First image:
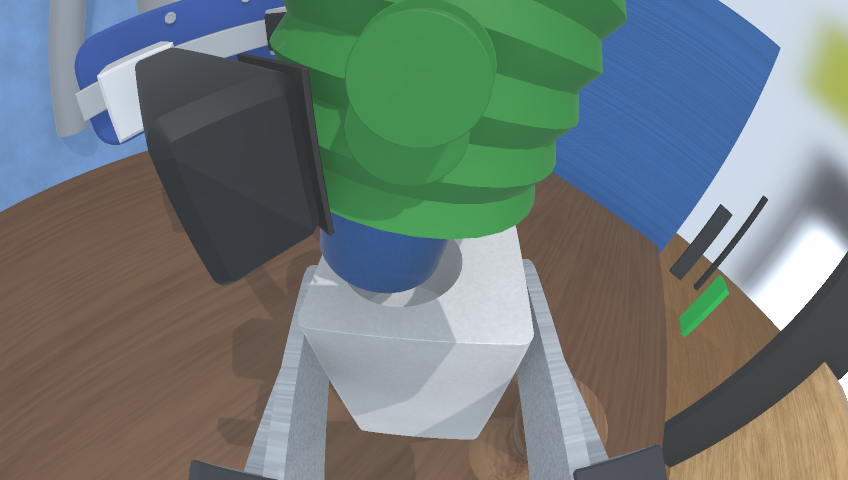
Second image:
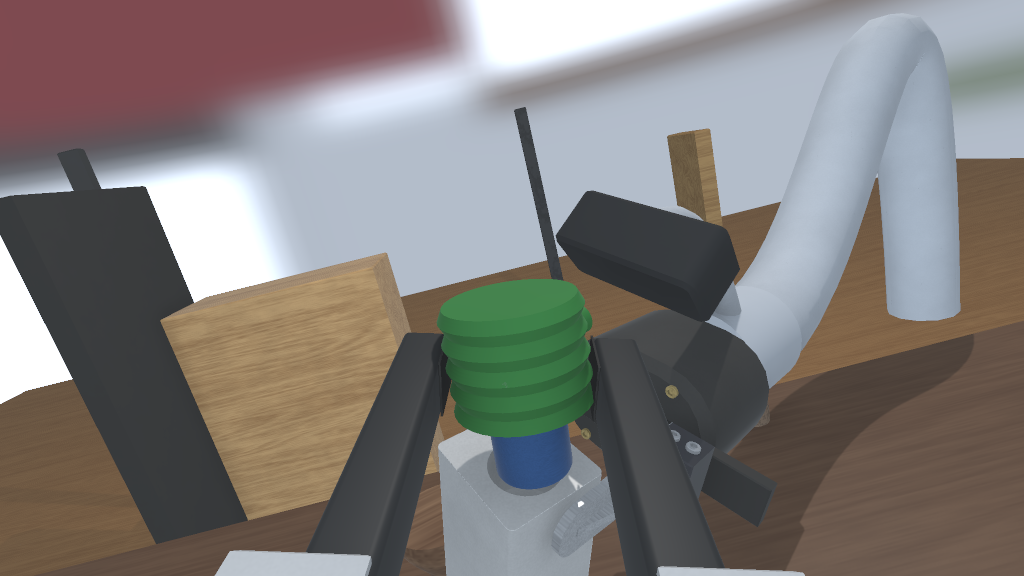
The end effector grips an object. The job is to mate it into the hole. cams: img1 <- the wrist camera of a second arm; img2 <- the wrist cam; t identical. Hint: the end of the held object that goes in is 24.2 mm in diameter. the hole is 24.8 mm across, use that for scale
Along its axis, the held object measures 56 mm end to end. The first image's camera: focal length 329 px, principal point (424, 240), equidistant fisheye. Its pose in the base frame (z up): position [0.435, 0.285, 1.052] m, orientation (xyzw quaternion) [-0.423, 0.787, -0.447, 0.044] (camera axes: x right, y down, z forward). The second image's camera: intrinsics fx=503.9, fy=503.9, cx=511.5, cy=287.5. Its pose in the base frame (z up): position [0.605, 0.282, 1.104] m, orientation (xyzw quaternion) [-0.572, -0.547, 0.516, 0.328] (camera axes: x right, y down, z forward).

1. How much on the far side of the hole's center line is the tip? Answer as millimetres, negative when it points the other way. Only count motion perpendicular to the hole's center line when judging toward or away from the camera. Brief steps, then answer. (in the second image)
The second image: tip at (534, 465), hole at (525, 465)
The first image: tip at (379, 246), hole at (402, 258)
Let g be the gap along the axis, d the offset away from the second image's camera, and s the offset to the right in the second image
s ≈ 3.1 mm
In the second image it looks 0.0 mm out along the axis: 0.7 g + 0.72 d - 0.01 s = 0.0
In the first image it looks 2.5 mm out along the axis: 0.7 g - 0.55 d - 0.45 s = 2.5
Solving: g = 3.2 mm, d = -3.0 mm
Answer: -3.0
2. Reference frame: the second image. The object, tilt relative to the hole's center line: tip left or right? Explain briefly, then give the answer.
Tip at (534, 465)
50 mm back along its center line: (511, 316)
If it were straight, that would be at (541, 329)
The difference has a component of 31.3 px left
At about 3.56 px/mm, that's 31.3 / 3.56 = 8.8 mm
Its rear end leans asin(8.8 / 50) = 10° that way, so its tip points right
Answer: right
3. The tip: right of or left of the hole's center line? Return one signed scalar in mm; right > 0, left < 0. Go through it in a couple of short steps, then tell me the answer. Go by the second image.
Tip at (534, 465), hole at (525, 465)
Gap along the axis ≈ 3.1 mm
Pushed straight in, it lands at (534, 473)
Its miss has a component of 9.6 px right
Scale that way ≈ 3.12 px/mm
Offset = 9.6 / 3.12 = 3.1 mm
Answer: 3.1
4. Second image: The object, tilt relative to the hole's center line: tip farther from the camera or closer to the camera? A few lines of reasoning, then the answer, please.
If it were straight, the object would be seen about 44° from end-on
It's seen about 56° from end-on
Its rear end leans 56 - 44 = 12° farther from the camera, so its tip points closer to the camera
Answer: closer
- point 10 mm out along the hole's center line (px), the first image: (399, 220)
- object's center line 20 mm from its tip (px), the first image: (401, 161)
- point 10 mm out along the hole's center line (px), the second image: (526, 441)
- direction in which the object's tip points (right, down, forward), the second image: [0.15, 0.96, 0.25]
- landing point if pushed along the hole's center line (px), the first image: (381, 257)
